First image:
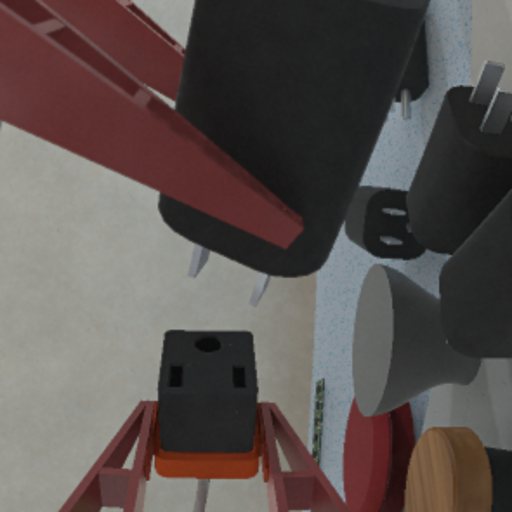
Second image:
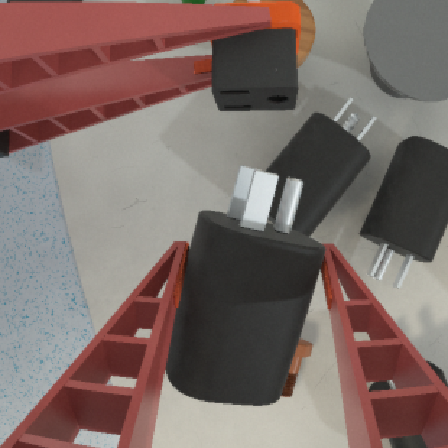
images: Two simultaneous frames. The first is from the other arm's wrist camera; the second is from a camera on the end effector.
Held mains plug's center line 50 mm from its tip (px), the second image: [228, 344]
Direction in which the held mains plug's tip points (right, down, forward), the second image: [0.26, -0.96, 0.11]
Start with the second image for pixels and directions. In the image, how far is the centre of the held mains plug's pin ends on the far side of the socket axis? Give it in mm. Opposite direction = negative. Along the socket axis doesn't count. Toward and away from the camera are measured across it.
+5.4
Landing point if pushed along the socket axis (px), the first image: [234, 346]
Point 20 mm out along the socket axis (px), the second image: [256, 174]
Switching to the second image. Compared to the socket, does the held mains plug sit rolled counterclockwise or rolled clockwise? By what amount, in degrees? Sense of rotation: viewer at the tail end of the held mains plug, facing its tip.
Clockwise, 22°
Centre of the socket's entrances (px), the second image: [255, 99]
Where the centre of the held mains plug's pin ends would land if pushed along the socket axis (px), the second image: [274, 105]
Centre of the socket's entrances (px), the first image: [208, 360]
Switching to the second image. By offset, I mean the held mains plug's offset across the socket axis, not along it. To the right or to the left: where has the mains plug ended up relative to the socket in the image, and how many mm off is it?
To the right, 5.1 mm
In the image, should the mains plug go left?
Yes
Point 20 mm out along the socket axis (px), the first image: [209, 275]
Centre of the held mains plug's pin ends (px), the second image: [276, 173]
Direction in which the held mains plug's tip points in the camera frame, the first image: [-0.19, 0.76, 0.62]
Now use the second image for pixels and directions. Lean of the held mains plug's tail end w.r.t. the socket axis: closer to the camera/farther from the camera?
Farther
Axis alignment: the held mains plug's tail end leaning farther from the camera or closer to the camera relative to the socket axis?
Farther
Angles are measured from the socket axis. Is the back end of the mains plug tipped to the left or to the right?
left
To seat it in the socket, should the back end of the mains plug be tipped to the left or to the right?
right
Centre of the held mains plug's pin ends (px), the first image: [237, 267]
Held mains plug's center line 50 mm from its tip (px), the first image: [308, 28]
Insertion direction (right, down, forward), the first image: [-0.01, 0.92, 0.39]
